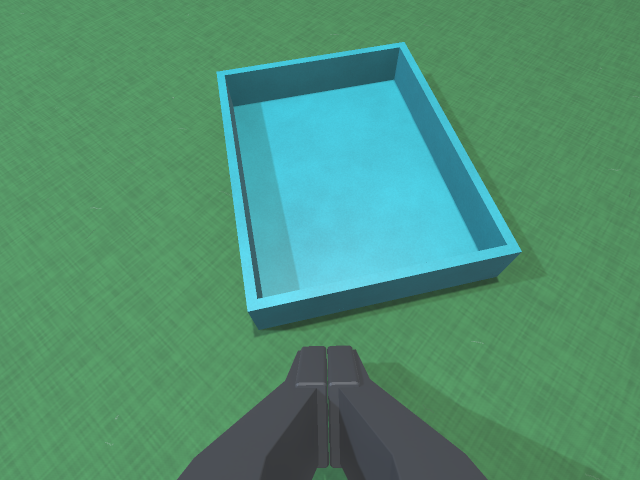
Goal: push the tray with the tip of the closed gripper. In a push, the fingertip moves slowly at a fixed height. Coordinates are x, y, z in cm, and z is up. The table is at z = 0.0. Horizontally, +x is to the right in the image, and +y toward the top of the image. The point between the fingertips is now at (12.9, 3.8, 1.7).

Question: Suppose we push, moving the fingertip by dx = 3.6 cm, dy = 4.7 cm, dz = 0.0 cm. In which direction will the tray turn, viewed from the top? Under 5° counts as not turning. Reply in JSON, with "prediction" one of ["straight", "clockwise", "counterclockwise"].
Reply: {"prediction": "counterclockwise"}
